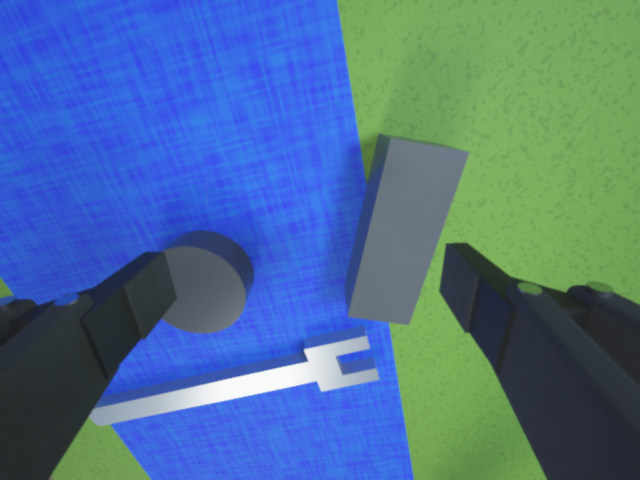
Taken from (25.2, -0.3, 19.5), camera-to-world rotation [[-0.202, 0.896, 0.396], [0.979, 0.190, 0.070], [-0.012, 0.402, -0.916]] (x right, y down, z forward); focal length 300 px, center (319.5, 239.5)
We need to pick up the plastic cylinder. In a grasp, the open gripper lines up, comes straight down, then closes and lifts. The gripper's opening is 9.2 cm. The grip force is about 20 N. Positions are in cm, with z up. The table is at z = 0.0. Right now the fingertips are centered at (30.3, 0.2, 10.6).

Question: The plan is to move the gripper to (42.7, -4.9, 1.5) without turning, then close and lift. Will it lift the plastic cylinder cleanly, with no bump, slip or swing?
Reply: No.

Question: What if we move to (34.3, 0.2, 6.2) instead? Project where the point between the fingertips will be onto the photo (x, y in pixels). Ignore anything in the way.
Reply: (296, 293)

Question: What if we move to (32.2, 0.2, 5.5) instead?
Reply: (304, 252)
